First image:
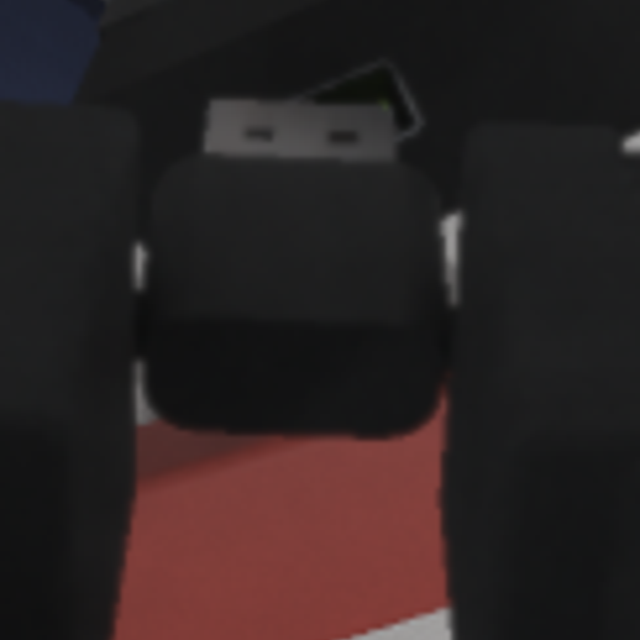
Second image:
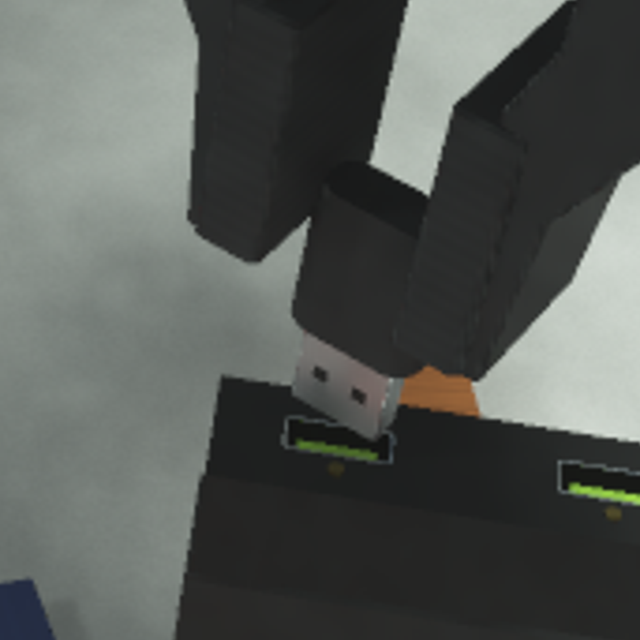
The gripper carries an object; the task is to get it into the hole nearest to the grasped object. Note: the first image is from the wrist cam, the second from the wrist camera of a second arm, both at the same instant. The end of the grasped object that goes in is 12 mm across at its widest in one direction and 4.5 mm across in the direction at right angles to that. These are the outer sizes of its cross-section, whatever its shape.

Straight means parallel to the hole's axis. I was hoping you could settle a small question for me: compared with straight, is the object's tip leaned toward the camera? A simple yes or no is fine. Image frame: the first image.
Yes
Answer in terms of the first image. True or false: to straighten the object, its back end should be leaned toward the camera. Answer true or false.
true
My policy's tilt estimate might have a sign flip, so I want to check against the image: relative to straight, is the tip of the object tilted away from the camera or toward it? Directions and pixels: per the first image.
The tip is tilted toward the camera.
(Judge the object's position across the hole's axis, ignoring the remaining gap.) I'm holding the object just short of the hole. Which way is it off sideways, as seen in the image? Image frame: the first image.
Left.
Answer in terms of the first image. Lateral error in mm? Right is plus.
-1.2 mm
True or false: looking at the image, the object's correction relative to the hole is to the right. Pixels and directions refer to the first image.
True
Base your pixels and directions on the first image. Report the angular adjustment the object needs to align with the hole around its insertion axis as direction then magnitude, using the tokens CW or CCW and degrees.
CCW 28
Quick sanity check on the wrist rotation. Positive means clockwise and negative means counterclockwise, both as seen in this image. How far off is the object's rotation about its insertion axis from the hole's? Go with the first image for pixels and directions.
28°
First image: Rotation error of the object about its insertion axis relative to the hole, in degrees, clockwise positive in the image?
+28
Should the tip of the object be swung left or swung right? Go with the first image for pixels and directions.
It should be swung right.
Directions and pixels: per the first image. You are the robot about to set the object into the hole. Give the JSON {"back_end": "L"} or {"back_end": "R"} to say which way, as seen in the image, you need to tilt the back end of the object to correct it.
{"back_end": "L"}
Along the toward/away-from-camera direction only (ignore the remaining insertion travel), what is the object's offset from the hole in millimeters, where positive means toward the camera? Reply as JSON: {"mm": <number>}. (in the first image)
{"mm": 1.0}
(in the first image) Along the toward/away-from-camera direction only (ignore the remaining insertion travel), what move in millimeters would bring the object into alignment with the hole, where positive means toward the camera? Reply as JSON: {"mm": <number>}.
{"mm": -1.0}
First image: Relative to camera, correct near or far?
Far
